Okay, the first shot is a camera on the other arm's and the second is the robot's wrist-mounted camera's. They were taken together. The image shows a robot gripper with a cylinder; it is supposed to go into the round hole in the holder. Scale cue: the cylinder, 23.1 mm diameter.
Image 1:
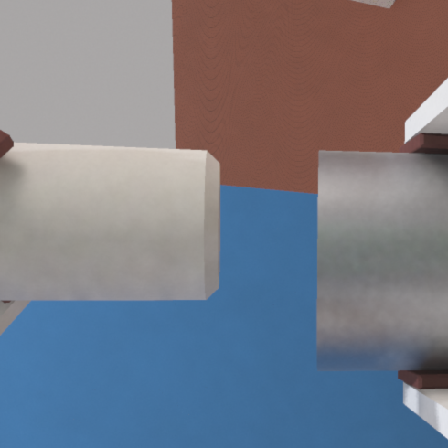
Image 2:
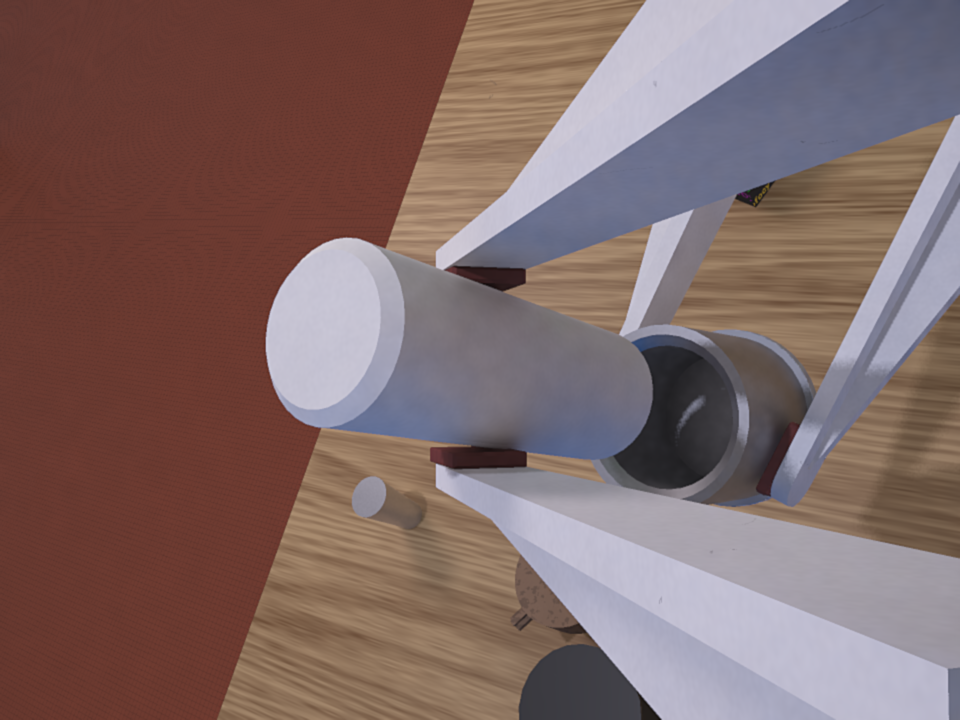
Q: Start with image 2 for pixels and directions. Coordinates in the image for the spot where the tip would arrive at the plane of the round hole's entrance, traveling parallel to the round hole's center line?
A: (639, 397)
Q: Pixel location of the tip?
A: (598, 395)
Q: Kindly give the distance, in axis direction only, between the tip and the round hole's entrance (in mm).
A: 15
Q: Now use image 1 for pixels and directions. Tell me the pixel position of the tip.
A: (219, 225)
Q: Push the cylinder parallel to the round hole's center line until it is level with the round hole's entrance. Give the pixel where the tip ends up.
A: (318, 227)
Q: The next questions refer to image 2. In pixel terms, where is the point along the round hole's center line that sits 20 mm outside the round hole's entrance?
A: (603, 416)
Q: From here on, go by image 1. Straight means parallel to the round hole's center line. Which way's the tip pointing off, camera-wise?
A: Away from the camera.
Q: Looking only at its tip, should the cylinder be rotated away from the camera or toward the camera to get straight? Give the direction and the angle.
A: Toward the camera, 6.1°
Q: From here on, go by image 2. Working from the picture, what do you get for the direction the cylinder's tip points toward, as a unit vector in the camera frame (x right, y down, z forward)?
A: [0.59, 0.15, 0.79]
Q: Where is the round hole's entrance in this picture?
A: (659, 417)
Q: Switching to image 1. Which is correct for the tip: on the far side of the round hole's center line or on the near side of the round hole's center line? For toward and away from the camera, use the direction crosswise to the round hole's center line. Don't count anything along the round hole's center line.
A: near side
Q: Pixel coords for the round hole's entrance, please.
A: (318, 261)
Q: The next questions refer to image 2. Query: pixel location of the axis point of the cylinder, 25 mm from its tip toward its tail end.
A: (520, 377)
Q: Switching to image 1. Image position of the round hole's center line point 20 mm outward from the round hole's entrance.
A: (188, 259)
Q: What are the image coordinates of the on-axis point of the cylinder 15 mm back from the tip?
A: (116, 223)
